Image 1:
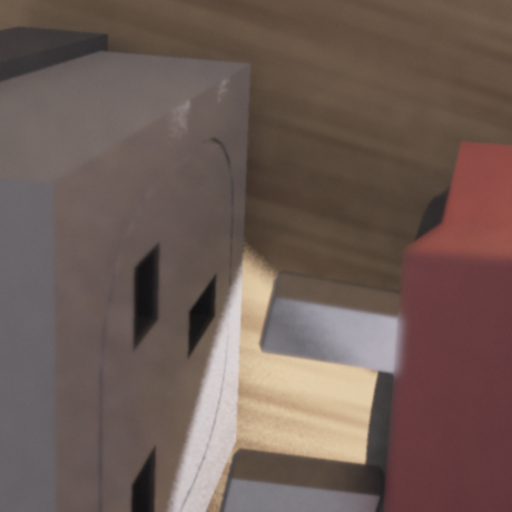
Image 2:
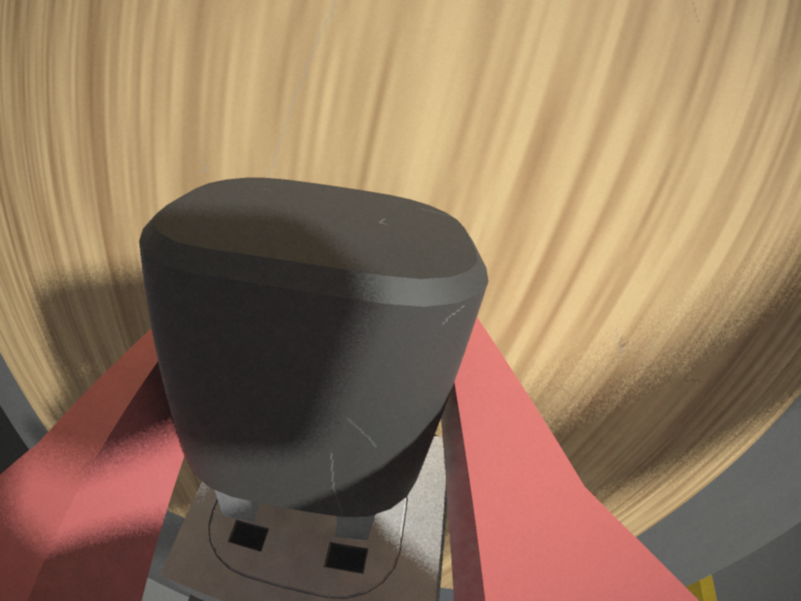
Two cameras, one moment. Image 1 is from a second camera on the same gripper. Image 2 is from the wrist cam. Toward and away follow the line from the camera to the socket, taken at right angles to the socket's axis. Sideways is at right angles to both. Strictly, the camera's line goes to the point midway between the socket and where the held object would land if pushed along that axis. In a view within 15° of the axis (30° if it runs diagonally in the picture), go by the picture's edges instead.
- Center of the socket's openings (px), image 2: (306, 509)
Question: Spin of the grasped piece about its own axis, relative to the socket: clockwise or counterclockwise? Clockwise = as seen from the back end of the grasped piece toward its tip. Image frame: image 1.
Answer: Counterclockwise
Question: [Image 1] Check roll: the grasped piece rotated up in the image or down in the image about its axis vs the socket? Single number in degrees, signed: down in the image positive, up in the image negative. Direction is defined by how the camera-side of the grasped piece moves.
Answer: 7
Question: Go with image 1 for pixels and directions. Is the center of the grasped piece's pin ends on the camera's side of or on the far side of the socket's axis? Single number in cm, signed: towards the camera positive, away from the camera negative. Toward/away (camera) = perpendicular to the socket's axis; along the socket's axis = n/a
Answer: -0.2
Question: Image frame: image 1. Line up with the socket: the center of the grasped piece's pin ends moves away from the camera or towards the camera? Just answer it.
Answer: Towards
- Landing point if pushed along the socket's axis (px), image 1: (188, 336)
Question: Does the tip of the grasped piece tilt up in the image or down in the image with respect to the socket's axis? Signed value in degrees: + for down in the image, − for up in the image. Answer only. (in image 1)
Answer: -5
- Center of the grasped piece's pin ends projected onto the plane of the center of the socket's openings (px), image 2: (309, 500)
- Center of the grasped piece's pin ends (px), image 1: (260, 340)
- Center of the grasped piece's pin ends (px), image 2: (302, 484)
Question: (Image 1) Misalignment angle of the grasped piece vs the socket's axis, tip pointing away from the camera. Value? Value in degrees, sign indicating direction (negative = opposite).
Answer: -10
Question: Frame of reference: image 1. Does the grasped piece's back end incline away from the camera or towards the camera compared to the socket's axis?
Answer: Away
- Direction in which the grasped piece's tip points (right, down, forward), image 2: [-0.18, 0.86, 0.48]
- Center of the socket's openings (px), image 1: (180, 347)
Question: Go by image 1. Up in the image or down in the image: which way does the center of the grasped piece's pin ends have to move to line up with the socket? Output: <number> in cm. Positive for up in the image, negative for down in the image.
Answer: -0.1
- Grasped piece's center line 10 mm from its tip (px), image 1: (348, 354)
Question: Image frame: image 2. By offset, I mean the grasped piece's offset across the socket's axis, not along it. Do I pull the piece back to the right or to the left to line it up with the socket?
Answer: left
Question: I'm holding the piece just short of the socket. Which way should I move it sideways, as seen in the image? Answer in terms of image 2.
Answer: Left.
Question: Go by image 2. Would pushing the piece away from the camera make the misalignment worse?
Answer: Yes
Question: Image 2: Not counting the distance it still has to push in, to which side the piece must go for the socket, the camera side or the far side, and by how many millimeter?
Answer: To the camera side, 2 mm.
